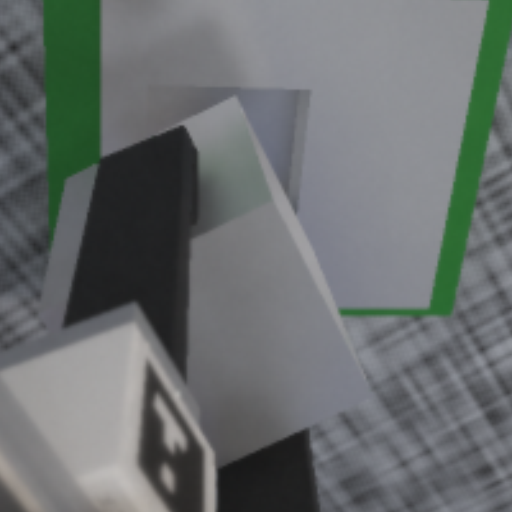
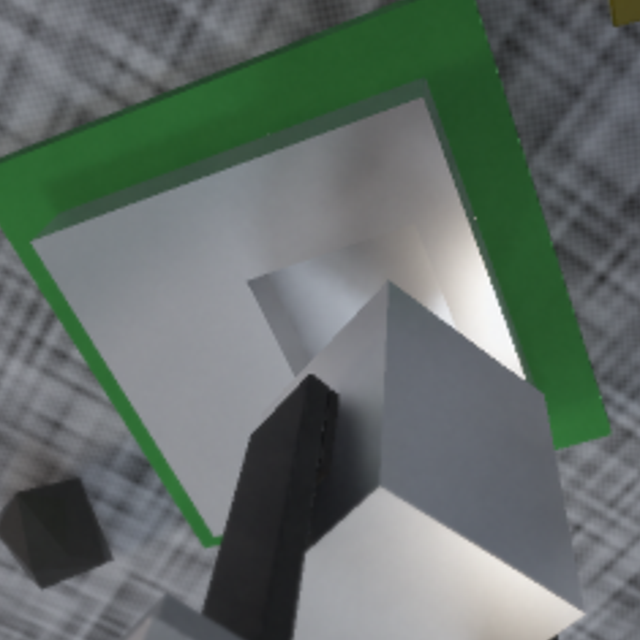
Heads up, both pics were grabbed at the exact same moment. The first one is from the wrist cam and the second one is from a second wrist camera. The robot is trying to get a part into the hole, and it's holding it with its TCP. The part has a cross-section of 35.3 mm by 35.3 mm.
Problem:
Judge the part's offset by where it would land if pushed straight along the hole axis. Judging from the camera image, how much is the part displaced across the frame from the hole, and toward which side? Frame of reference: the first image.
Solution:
8 mm toward the left
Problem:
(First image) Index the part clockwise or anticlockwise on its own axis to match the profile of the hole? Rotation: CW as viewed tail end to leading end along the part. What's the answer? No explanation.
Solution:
Clockwise
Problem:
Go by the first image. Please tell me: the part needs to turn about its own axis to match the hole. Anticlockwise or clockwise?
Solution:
Clockwise
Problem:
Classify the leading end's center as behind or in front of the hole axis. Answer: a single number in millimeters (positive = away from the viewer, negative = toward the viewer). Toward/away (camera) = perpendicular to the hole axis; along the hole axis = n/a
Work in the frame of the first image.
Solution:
-4
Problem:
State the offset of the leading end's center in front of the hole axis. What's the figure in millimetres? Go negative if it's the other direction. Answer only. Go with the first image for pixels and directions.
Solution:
4
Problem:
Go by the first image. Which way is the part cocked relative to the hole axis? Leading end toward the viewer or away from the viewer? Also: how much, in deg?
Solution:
Away, 5°
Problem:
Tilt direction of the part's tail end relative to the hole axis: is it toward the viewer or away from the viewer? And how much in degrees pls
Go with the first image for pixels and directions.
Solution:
Toward, 5°
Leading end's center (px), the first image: (192, 214)
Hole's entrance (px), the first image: (224, 162)
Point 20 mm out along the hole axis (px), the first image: (233, 203)
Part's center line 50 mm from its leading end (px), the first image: (212, 356)
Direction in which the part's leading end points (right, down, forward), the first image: [-0.09, -0.36, 0.93]
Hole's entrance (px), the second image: (363, 329)
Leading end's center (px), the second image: (402, 403)
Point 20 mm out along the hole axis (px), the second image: (354, 378)
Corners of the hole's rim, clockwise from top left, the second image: (246, 280), (414, 223), (474, 375), (318, 422)
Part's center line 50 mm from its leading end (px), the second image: (398, 623)
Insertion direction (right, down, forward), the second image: [0.02, -0.53, 0.85]
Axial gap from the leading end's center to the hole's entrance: 30 mm
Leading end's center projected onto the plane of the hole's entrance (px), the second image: (408, 327)
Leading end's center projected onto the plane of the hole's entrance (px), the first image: (185, 150)
